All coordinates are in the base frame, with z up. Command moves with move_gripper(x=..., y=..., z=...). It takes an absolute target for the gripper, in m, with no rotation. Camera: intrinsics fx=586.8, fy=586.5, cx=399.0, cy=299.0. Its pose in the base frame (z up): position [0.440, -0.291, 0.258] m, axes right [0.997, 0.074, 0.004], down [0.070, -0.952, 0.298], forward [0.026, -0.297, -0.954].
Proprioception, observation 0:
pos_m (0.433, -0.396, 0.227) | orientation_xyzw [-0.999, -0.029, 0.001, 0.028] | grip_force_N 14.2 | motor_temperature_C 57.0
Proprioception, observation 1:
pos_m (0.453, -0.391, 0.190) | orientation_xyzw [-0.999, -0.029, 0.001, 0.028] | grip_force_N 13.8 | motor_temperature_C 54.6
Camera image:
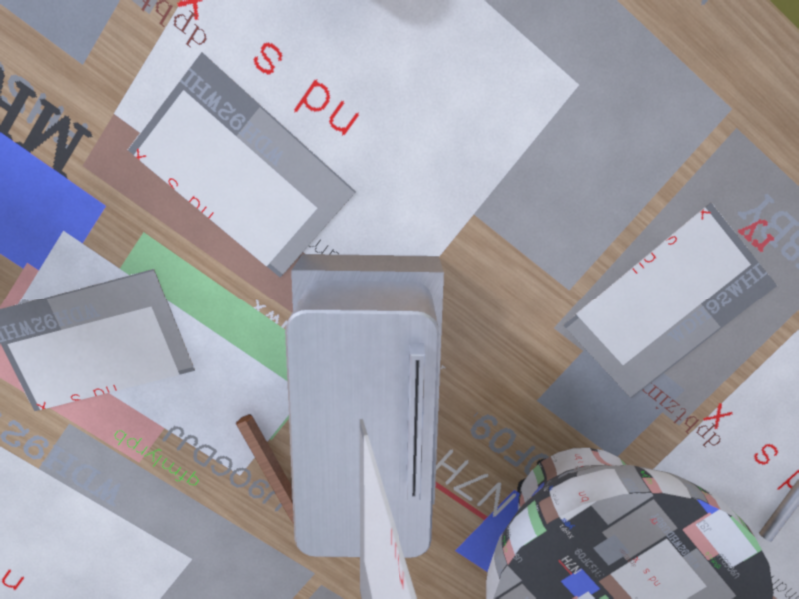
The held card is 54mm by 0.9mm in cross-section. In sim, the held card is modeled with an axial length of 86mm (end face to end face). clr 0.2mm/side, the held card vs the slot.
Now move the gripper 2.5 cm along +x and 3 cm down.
move_gripper(x=0.478, y=-0.391, z=0.160)
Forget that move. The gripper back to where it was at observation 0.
move_gripper(x=0.433, y=-0.396, z=0.227)
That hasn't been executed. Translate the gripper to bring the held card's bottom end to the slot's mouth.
move_gripper(x=0.470, y=-0.397, z=0.137)
